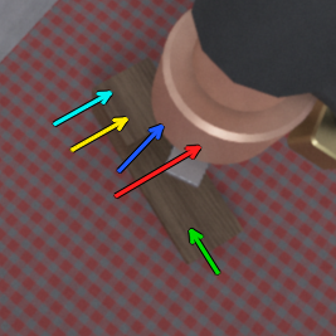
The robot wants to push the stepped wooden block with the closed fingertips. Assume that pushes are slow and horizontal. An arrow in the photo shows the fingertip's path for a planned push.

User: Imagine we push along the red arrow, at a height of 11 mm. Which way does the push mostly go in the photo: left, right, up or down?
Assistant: right

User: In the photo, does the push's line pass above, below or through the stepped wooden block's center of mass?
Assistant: Below it

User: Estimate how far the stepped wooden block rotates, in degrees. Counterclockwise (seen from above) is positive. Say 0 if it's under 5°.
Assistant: 32
